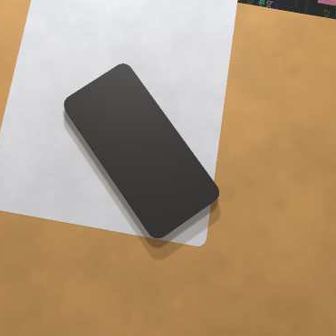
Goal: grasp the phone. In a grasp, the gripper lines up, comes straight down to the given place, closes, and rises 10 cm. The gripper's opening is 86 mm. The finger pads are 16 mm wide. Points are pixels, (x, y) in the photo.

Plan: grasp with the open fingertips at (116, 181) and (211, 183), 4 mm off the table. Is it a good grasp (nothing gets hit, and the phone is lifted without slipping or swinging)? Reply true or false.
false
